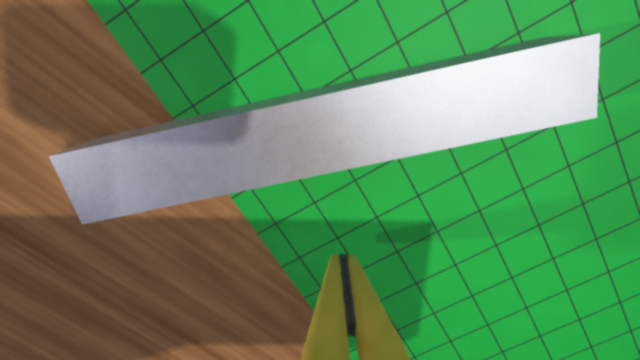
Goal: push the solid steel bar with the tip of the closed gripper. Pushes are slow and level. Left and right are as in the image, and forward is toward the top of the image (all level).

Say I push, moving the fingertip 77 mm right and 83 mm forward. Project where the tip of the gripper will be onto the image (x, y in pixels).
[602, 22]

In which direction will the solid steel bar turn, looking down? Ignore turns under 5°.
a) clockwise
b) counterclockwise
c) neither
b

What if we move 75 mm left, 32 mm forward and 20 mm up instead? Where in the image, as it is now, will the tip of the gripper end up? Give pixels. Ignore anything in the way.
[97, 202]
